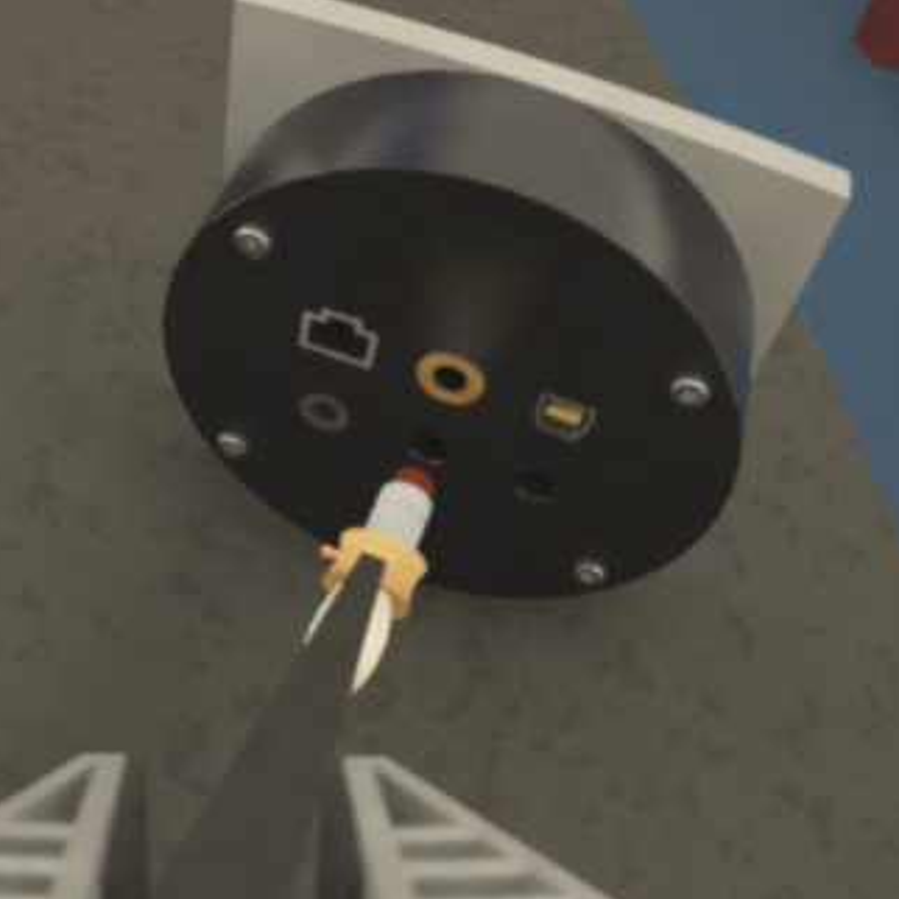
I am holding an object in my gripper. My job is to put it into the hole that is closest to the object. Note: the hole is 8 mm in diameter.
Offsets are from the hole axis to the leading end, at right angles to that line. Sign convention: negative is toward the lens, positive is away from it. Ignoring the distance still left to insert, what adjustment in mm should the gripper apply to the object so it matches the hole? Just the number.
4
